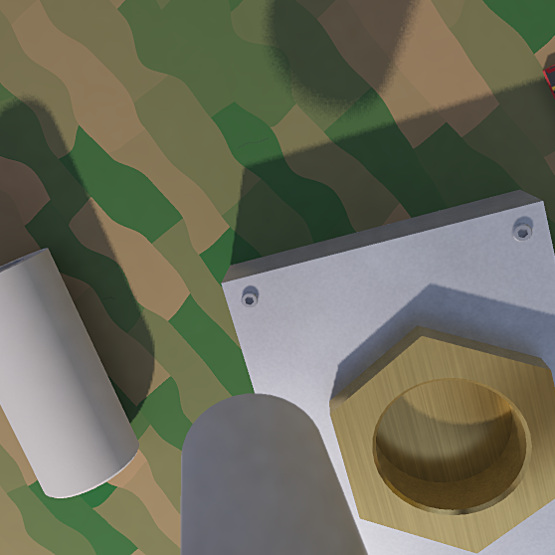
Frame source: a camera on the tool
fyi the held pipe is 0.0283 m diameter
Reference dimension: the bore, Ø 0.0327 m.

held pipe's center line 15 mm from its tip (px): [261, 504]
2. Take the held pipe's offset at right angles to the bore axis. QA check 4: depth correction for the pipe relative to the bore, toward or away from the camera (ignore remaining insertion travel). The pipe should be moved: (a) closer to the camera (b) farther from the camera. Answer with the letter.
b
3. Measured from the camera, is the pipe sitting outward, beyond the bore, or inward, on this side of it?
Inward
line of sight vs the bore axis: 29.6°
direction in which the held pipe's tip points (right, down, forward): [0.00, -0.25, 0.97]
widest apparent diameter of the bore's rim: 151 px
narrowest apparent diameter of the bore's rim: 130 px
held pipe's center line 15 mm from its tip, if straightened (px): [245, 503]
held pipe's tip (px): [253, 459]
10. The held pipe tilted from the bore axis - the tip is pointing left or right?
left
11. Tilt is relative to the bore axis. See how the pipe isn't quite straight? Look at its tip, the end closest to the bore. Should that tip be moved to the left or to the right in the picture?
Right
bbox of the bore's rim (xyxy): [376, 381, 527, 511]
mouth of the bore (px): [450, 448]
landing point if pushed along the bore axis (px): [263, 397]
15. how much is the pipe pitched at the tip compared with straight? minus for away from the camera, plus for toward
+1.9°
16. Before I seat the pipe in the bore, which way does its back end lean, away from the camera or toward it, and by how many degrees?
Away from the camera, by 1.9 degrees.
